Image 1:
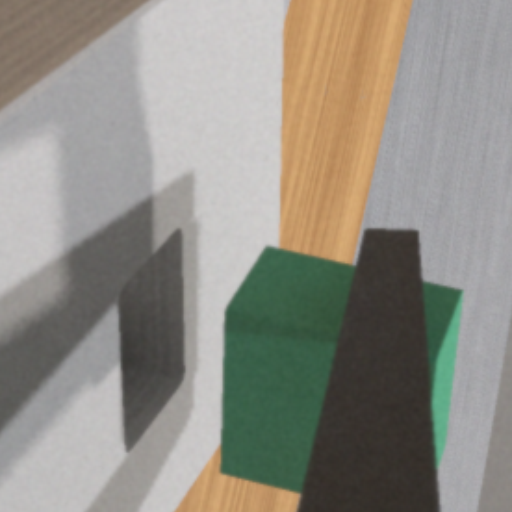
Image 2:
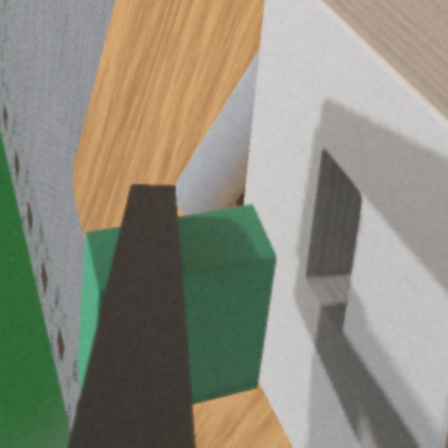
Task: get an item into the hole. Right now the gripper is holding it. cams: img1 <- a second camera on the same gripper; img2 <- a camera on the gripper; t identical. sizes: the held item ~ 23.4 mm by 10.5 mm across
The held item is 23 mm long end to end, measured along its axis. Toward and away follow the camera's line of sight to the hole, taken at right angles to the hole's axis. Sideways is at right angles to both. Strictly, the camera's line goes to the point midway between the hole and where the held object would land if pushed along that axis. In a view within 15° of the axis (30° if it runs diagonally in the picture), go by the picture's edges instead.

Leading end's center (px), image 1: (244, 358)
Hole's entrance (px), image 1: (153, 339)
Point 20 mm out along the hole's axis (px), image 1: (309, 391)
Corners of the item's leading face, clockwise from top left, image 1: (267, 242), (261, 401), (219, 476), (224, 309)
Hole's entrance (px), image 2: (332, 240)
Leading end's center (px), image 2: (254, 295)
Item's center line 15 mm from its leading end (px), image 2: (147, 318)
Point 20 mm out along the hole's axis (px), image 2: (203, 277)
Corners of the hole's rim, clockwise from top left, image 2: (322, 145), (363, 195), (341, 337), (304, 279)
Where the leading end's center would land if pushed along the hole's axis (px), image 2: (335, 271)
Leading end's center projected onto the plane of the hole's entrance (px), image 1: (143, 325)
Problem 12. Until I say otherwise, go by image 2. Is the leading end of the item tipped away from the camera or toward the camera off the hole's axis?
Toward
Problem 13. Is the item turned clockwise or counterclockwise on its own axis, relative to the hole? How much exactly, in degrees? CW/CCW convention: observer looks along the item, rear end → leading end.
2° clockwise
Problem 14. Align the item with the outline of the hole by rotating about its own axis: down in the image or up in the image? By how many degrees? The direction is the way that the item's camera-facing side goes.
2° up
